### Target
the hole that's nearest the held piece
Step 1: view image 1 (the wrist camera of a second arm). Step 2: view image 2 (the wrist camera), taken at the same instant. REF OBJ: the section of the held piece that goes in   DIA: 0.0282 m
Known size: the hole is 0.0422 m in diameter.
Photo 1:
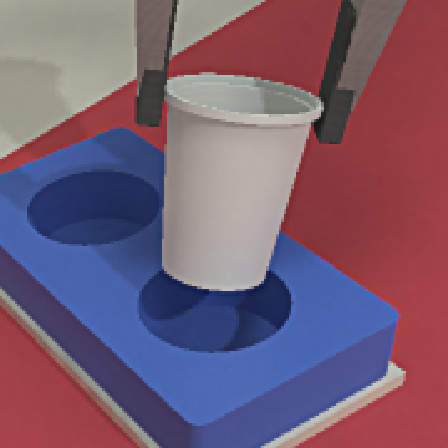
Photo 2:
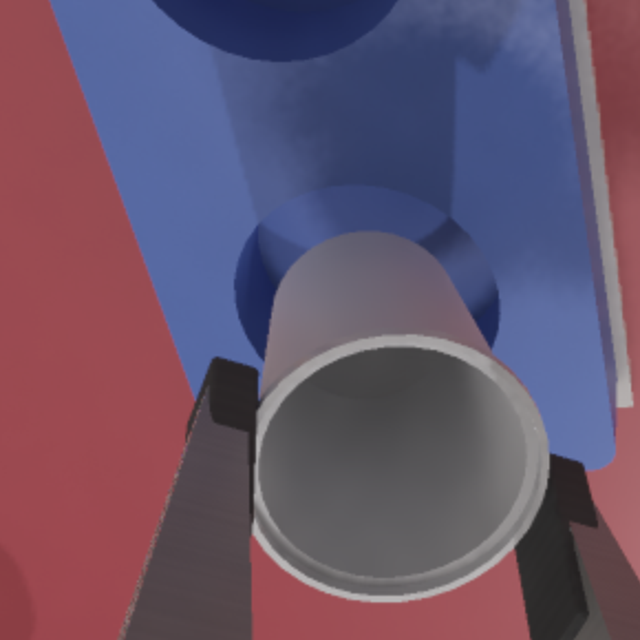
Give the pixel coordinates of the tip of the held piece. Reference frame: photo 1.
[213, 268]
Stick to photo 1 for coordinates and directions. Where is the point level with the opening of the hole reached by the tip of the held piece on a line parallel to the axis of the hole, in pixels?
[212, 294]
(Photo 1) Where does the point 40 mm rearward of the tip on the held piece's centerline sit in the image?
[239, 114]
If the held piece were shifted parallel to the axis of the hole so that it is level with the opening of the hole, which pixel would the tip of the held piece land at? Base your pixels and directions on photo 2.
[373, 288]
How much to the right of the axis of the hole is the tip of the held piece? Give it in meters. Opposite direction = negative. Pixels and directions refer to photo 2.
0.000
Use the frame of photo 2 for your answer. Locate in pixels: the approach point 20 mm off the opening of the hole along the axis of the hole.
[345, 381]
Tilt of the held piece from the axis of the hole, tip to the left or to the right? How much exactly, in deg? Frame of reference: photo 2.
Left, 11°
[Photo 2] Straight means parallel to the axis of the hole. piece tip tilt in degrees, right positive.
-11
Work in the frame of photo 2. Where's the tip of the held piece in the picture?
[365, 319]
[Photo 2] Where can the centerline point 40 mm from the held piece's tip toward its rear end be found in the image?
[391, 456]
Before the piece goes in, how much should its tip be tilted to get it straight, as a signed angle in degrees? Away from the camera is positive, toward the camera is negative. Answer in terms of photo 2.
-11°
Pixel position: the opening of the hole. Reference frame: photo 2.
[365, 306]
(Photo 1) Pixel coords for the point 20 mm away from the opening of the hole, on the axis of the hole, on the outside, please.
[214, 239]
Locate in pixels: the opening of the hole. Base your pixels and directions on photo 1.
[213, 302]
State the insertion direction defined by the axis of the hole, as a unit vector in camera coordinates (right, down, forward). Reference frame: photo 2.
[0.14, -0.64, 0.75]
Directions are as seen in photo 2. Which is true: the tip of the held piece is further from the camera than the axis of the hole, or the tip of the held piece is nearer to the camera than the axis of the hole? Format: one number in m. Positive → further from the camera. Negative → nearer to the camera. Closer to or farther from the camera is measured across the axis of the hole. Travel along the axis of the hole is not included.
-0.004
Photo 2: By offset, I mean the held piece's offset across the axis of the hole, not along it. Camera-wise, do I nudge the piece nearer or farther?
farther
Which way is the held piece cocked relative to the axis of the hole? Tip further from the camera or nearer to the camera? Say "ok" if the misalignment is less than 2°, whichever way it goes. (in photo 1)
Nearer
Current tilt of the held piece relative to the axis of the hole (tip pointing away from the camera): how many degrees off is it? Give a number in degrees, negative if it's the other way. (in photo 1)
-14
